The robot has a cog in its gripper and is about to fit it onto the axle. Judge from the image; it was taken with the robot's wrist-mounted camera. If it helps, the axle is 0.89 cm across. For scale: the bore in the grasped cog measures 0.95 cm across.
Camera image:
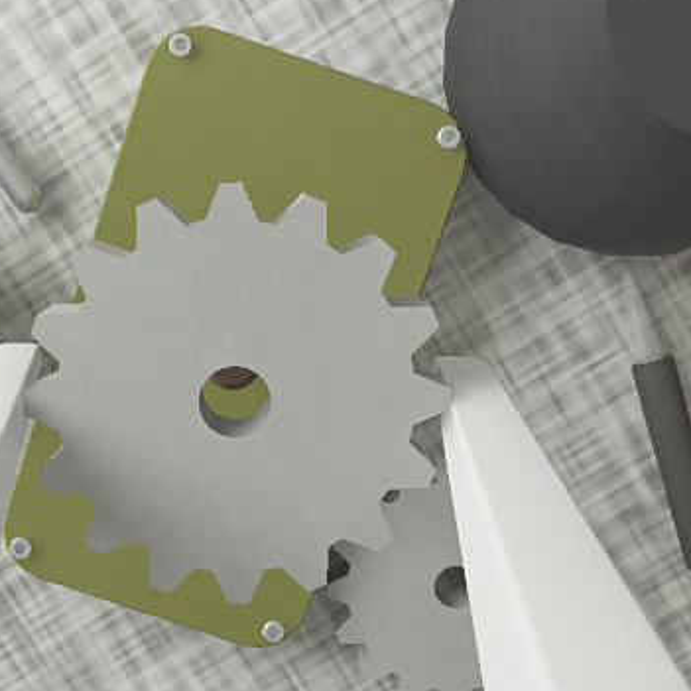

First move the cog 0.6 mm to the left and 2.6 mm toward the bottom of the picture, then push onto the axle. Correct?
No. That move goes the wrong way. Swing the cog's back end 5° toward the top of the picture, pivoting on its leading end. Shift the cog 0.6 mm to the left and 2.6 mm toward the top of the picture. Then push it straight on.
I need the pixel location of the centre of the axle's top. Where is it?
(232, 361)
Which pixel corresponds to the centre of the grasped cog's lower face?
(236, 386)
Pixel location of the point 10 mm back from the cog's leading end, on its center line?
(235, 399)
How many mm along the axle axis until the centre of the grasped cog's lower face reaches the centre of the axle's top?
Hard to tell from nearly end-on: roughly 7 to 24 mm. A look from the side would help.
